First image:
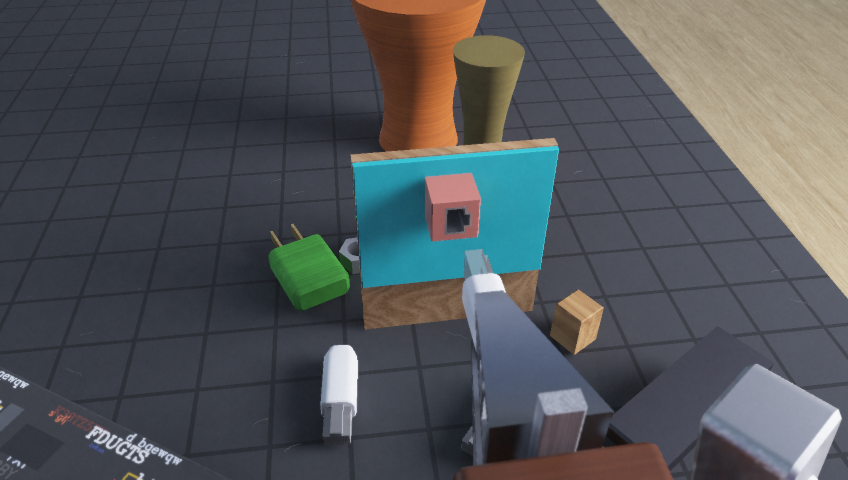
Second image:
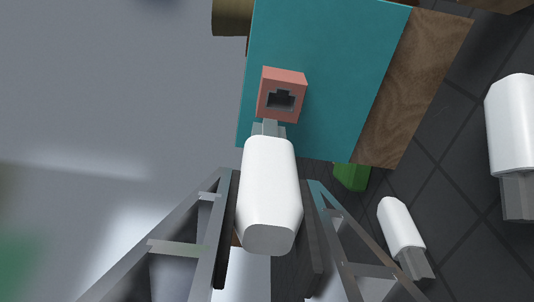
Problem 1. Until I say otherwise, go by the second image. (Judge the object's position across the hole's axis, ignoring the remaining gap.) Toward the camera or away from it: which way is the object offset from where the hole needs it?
Toward
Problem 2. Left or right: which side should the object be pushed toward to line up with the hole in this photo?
right
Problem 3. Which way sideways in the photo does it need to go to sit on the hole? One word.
right
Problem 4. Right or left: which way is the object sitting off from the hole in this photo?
left
